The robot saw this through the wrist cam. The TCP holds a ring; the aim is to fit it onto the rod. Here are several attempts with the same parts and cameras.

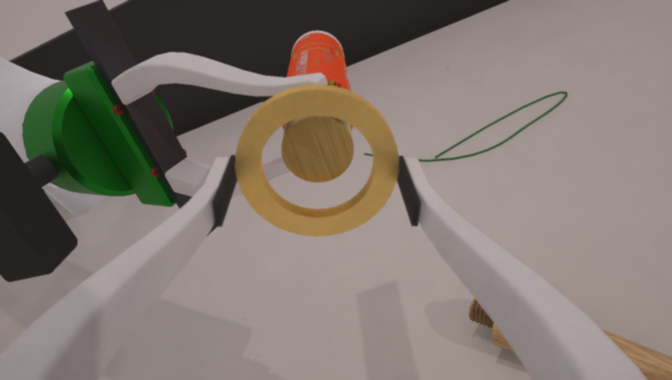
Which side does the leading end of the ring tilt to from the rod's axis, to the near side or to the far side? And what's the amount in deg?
0 degrees

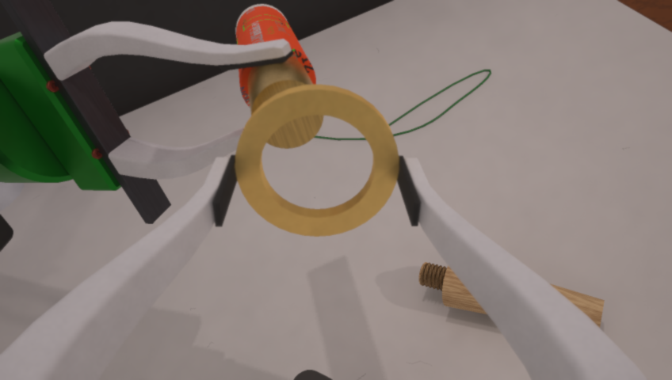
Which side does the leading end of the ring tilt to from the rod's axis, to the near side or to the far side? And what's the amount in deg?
4 degrees to the far side

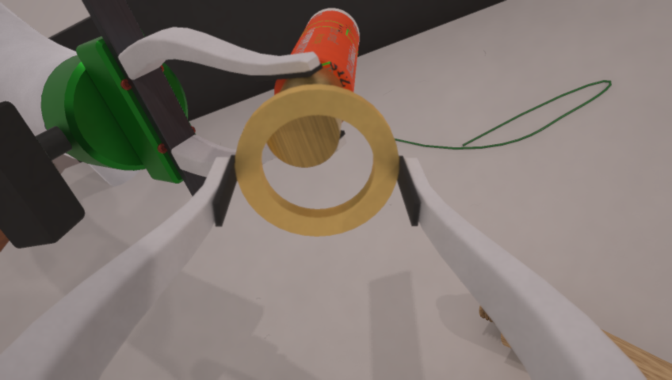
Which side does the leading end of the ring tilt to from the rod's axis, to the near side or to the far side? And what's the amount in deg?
4 degrees to the far side

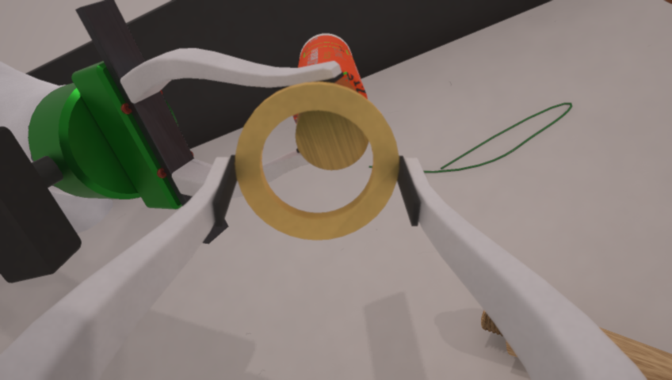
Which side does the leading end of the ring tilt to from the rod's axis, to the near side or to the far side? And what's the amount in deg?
5 degrees to the far side

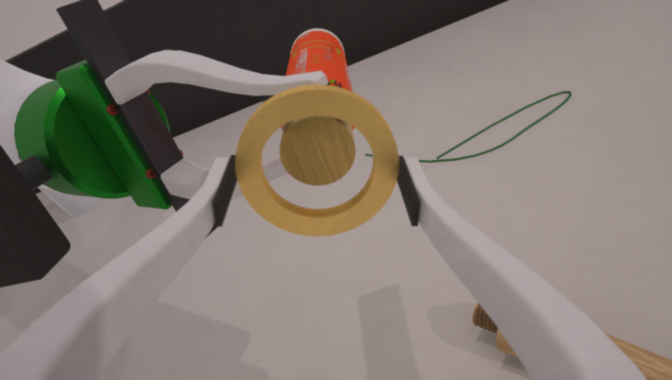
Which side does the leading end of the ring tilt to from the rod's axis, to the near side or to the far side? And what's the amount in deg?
0 degrees

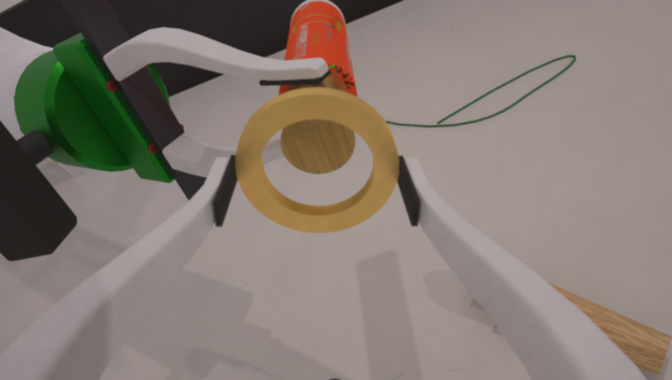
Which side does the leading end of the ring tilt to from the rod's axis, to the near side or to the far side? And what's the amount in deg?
0 degrees

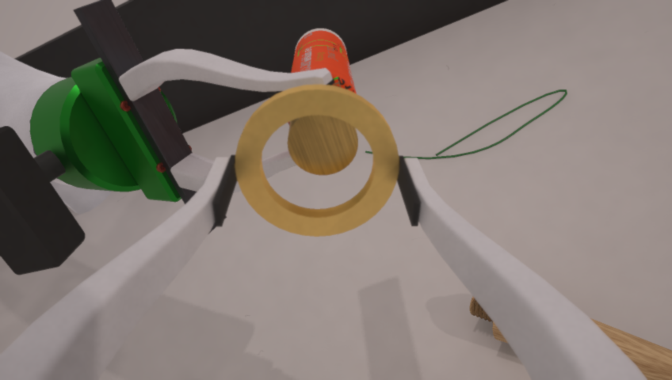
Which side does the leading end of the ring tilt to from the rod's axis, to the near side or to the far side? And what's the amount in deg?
0 degrees
